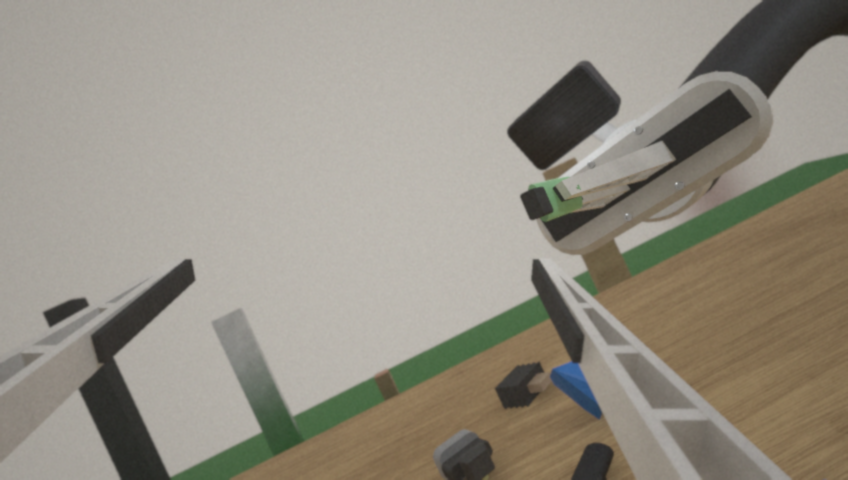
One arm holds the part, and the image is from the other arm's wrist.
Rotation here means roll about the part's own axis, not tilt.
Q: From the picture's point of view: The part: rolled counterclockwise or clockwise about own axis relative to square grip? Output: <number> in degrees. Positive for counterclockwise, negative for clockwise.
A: -11
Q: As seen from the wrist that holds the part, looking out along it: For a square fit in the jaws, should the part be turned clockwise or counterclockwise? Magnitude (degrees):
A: Clockwise, 11°
